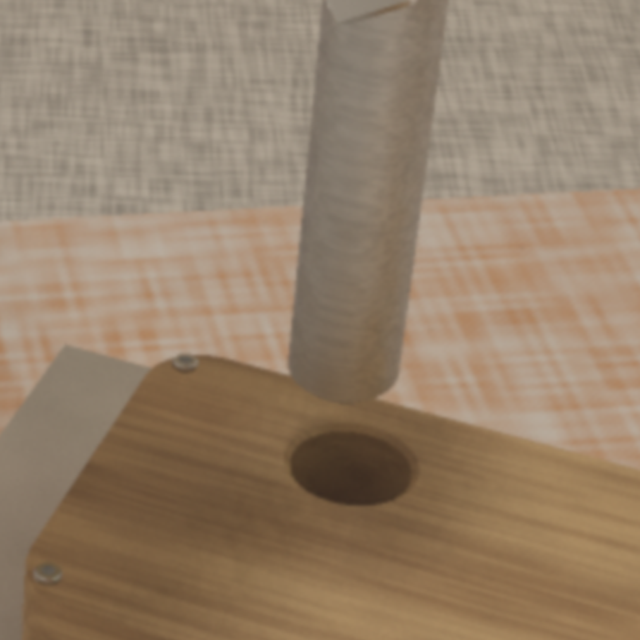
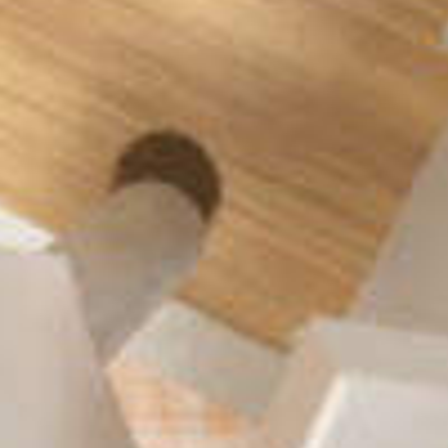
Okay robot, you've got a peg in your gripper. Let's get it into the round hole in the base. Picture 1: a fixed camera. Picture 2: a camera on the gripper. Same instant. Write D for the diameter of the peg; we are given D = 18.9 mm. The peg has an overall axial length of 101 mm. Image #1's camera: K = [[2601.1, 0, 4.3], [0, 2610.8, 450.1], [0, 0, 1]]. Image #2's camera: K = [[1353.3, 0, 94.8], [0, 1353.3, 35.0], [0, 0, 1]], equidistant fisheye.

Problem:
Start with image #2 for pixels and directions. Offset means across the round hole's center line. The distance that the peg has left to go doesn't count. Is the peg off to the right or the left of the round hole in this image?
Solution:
The right

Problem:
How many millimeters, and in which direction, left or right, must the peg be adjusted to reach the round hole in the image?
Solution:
2.9 mm, left

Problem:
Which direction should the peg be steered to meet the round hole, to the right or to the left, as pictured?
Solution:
It should be steered to the left.

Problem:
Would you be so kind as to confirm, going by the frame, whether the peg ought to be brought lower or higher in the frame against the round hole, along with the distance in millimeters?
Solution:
Higher, 3.7 mm

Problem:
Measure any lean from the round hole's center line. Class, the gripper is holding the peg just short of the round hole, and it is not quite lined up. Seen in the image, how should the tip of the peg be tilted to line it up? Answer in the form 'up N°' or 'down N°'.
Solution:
up 4°
